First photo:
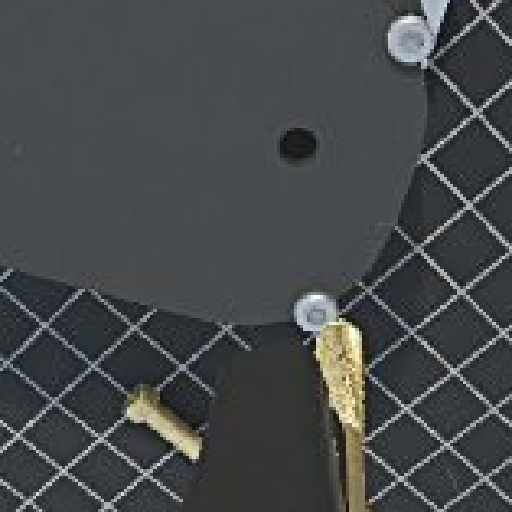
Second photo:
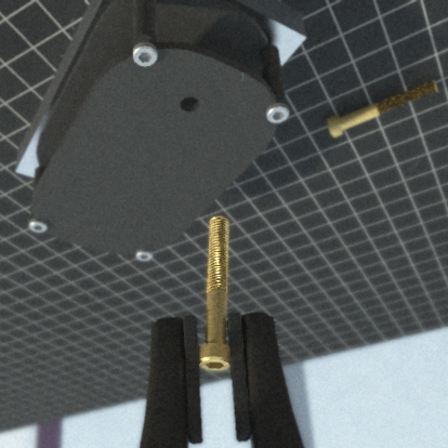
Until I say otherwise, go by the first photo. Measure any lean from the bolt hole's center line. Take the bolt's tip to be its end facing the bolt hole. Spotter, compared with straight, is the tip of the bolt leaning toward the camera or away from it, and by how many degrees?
Away from the camera, 5°
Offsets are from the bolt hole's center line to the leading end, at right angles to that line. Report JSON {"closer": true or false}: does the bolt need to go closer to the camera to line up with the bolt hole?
{"closer": true}
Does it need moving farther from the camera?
No.
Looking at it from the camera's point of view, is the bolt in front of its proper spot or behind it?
behind
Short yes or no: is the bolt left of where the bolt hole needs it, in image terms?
No
